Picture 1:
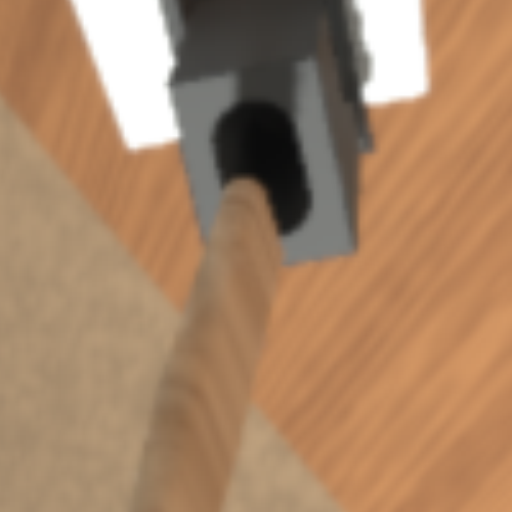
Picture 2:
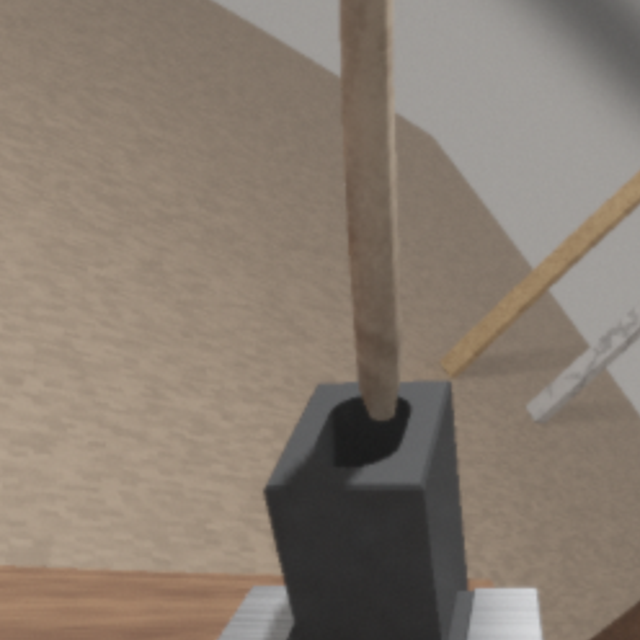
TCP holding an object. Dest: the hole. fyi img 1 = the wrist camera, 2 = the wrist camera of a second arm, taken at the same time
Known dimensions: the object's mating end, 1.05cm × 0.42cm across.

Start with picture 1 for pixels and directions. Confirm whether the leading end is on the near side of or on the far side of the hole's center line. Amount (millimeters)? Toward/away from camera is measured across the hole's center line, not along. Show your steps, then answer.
Picture 1: leading end at (257, 212), hole at (261, 170)
Picture 2: leading end at (383, 406), hole at (363, 428)
Let g be the gap along the axis, d the offset away from picture 1's camera, and s the offset to the right in picture 1
s ≈ 0.4 mm
In picture 1 it looks 4.4 mm out along the axis: 0.33 g + 0.94 d = 4.4
In picture 2 it looks 2.0 mm out along the axis: 0.88 g + 0.38 d + 0.29 s = 2.0
Solving: g = 0.1 mm, d = 4.6 mm
Answer: far side, 4.6 mm
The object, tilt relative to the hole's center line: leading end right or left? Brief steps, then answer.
Leading end at (257, 212)
50 mm back along its center line: (192, 441)
If it were straight, that would be at (218, 437)
The difference has a component of 24.6 px left
At about 12.82 px/mm, that's 24.6 / 12.82 = 1.9 mm
Its tail end leans asin(1.9 / 50) = 2° that way, so its leading end points right
Answer: right
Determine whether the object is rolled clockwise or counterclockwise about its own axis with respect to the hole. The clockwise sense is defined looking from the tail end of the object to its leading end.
counterclockwise
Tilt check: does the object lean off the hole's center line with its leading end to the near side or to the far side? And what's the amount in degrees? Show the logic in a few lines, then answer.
If it were straight, the object would be seen about 21° from end-on
It's seen about 22° from end-on
Its tail end leans 22 - 21 = 1° to the far side, so its leading end points to the near side
Answer: near side, 1°
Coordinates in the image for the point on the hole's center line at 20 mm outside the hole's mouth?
(248, 241)
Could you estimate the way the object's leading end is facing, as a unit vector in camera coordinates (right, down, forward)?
[0.03, -0.50, 0.86]
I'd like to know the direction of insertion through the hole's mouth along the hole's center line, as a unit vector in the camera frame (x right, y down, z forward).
[-0.01, -0.50, 0.87]
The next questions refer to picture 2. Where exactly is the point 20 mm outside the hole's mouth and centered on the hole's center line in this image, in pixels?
(341, 241)
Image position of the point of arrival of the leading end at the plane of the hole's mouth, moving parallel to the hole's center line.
(384, 407)
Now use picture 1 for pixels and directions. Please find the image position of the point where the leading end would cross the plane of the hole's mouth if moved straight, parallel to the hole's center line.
(257, 211)
